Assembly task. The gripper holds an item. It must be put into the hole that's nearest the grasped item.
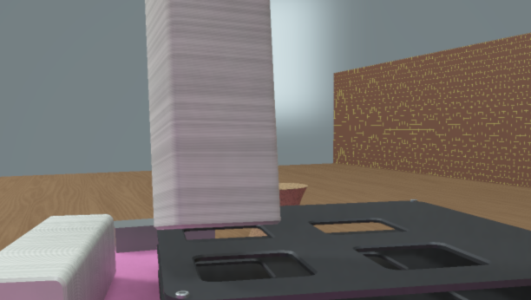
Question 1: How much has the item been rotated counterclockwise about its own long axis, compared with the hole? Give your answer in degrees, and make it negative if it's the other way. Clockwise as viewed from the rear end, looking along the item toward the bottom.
+11.8
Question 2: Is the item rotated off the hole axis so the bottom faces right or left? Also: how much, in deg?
right, 1.4°
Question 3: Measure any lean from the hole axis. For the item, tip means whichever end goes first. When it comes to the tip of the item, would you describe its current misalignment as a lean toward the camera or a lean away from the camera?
Toward
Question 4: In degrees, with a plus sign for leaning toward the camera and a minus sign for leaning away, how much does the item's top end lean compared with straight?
-10.3°
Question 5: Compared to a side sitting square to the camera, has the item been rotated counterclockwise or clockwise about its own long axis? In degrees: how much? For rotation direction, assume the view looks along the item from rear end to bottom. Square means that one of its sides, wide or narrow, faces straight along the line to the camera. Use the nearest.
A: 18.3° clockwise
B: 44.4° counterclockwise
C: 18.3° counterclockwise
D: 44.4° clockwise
C
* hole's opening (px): [251, 264]
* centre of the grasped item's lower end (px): [214, 227]
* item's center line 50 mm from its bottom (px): [209, 93]
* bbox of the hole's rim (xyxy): [193, 250, 318, 282]
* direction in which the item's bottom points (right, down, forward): [0.05, 1.00, -0.03]
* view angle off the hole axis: 76.0°
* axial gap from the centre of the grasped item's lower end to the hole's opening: 15 mm
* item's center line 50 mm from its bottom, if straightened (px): [211, 89]
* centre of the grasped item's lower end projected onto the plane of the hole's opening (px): [215, 266]
